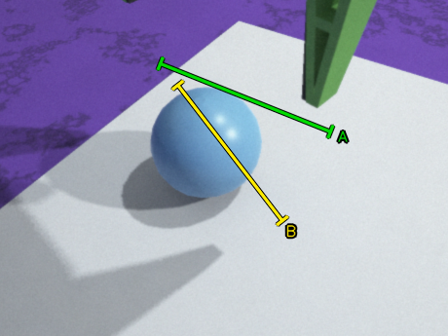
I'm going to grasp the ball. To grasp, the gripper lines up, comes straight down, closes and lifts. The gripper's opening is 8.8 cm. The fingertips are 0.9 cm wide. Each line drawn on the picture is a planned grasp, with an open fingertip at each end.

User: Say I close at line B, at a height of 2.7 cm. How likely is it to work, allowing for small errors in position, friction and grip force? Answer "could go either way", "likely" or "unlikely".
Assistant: likely
